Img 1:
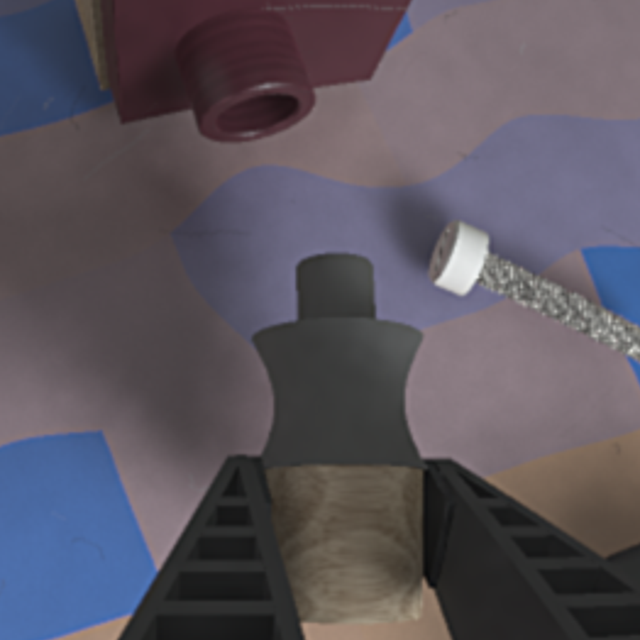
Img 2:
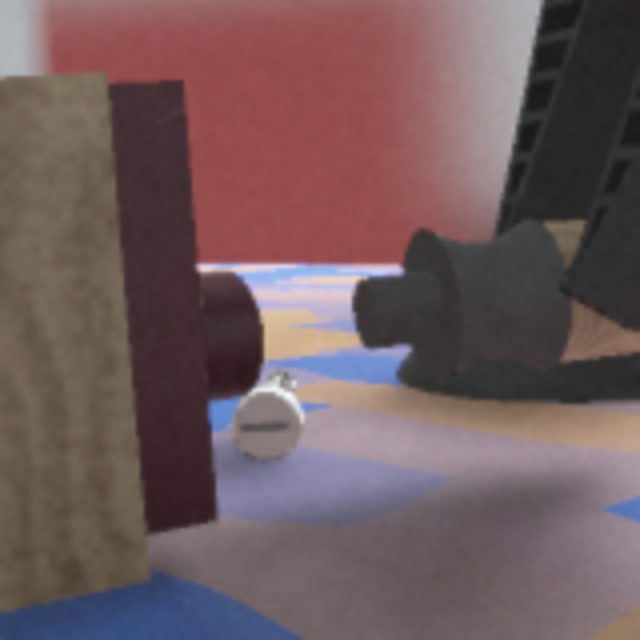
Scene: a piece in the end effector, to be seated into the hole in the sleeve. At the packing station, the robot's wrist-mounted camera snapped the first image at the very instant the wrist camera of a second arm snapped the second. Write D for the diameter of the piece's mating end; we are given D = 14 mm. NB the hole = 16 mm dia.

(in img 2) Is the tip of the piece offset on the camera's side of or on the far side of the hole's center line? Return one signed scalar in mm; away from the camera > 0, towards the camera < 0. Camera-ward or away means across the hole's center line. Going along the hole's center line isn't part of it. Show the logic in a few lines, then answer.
Img 2: leading end at [364, 313], hole at [233, 333]
Img 1: leading end at [334, 264], hole at [258, 115]
Let g be the gap along the axis, d the offset away from img 2's camera, and s the offset downward in img 2
s ≈ -0.4 mm
In img 2 it looks 25.3 mm out along the axis: 0.88 g - 0.47 d = 25.3
In img 1 it looks 5.0 mm across the axis (right is positive): 0.93 d - 0.38 s = 5.0
Solving: g = 31.5 mm, d = 5.2 mm
Answer: 5.2
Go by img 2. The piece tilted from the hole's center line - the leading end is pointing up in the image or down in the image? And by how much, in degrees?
Up, 1 deg
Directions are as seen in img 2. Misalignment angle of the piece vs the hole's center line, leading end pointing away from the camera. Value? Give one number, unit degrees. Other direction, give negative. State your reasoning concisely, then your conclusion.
Leading end at [364, 313]
30 mm back along its center line: [505, 297]
If it were straight, that would be at [485, 298]
The difference has a component of 23.0 px towards the camera
At about 3.12 px/mm, that's 23.0 / 3.12 = 7.4 mm
Its rear end leans asin(7.4 / 30) = 14° that way, so its leading end points away from the camera
Answer: 14
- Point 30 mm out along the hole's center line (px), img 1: [304, 262]
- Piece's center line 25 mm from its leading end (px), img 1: [339, 402]
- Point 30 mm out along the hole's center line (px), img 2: [373, 314]
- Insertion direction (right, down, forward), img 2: [-0.88, 0.14, -0.46]
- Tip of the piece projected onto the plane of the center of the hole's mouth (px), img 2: [219, 333]
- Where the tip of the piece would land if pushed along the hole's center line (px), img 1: [284, 111]
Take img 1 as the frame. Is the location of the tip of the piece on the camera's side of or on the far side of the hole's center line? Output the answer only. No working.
Far side
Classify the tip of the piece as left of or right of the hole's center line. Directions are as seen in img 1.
Right
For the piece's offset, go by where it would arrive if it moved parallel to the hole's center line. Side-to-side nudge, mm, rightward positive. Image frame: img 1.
-5.0 mm
